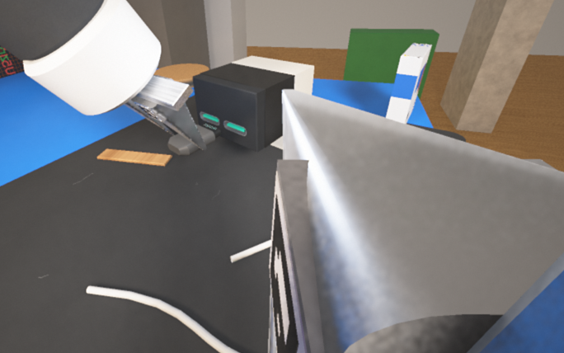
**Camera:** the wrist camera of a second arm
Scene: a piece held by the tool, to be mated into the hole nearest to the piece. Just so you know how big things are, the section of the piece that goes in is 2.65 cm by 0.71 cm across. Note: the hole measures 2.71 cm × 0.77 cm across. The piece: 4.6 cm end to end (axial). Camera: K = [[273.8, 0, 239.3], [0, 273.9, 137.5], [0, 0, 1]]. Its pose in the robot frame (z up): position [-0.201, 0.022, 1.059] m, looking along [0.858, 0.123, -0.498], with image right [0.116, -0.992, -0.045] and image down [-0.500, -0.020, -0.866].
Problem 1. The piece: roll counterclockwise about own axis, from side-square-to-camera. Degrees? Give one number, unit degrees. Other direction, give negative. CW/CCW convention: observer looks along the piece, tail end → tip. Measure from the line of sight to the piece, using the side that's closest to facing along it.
-33
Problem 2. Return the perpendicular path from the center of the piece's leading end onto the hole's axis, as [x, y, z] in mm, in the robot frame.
[3.3, 4.8, 8.9]
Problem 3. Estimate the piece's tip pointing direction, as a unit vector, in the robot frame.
[0.80, -0.60, 0.03]
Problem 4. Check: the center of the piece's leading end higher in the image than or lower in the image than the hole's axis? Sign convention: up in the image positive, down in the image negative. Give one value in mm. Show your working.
Tip at (212, 128), hole at (209, 118)
Gap along the axis ≈ 2.7 mm
Pushed straight in, it lands at (214, 127)
Its miss has a component of 10.6 px down in the image
Scale that way ≈ 1.0 px/mm
Offset = 10.6 / 1.0 = 10.6 mm
Final answer: -10.6
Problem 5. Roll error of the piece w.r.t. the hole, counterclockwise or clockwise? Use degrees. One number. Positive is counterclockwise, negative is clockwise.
1
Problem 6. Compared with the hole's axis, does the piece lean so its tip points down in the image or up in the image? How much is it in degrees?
0°
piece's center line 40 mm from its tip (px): (179, 146)
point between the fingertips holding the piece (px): (193, 143)
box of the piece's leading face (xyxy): [203, 123, 221, 134]
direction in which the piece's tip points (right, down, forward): [0.69, -0.41, 0.59]
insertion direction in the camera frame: [0.66, -0.40, 0.63]
